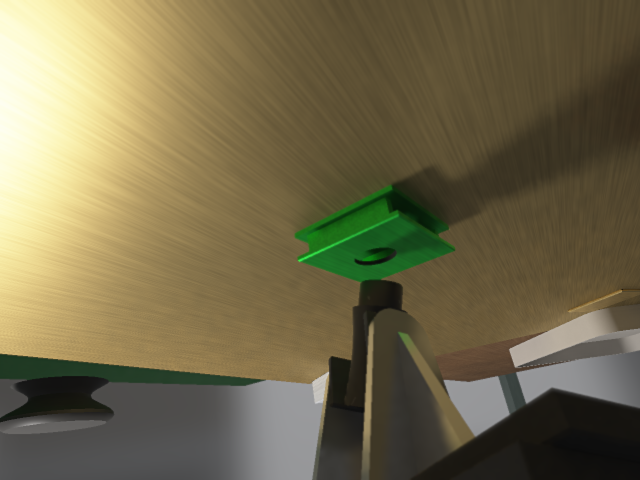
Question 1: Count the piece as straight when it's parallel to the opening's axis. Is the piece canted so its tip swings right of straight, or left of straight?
Right

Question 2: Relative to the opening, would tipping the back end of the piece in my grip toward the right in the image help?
Yes

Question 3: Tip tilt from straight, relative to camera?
5° toward the camera.

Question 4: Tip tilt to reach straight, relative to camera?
5° away from the camera.
